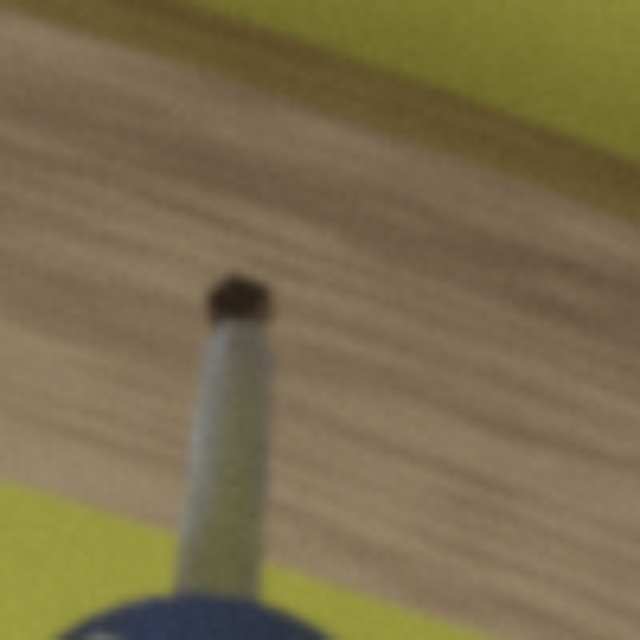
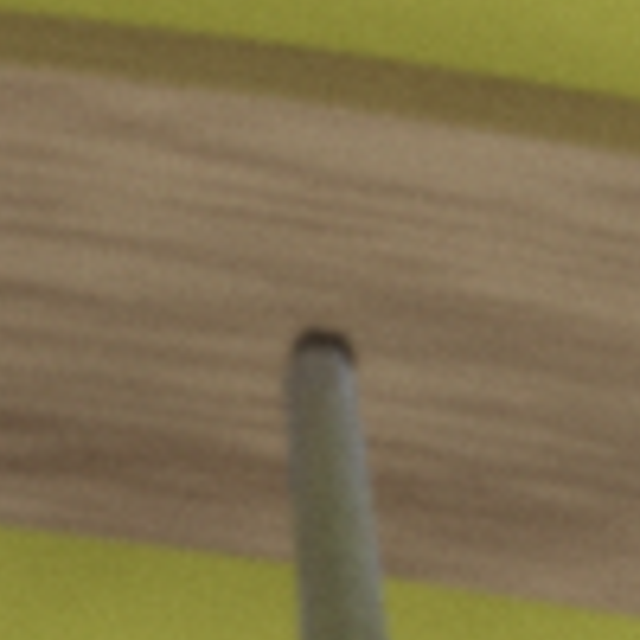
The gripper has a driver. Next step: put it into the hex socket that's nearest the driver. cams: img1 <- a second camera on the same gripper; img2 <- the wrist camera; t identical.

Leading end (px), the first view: (240, 348)
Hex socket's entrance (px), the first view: (240, 307)
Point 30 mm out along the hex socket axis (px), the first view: (257, 450)
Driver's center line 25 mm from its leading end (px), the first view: (230, 454)
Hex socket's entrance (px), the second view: (321, 360)
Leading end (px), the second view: (318, 376)
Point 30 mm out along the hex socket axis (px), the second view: (302, 490)
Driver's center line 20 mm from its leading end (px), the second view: (328, 475)
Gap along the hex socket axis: 0.007 m
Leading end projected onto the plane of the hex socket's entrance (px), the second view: (322, 349)
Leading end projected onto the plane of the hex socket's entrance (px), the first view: (236, 317)
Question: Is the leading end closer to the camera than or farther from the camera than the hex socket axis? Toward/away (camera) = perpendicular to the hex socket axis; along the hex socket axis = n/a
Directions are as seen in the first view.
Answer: Farther
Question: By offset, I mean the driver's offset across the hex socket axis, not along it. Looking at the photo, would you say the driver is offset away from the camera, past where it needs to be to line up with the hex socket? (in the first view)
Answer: Yes
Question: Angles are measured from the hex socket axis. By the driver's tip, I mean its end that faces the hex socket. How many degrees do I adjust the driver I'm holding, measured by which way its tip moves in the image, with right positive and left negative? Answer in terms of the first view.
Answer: -3°
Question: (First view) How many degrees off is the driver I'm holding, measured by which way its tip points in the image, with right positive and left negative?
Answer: 3°
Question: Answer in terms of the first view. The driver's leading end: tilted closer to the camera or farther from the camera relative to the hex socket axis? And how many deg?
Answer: 3° farther
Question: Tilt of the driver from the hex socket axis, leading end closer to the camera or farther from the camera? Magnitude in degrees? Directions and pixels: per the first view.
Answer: 3° farther
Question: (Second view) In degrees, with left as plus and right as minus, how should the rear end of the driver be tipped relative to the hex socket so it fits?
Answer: +4°
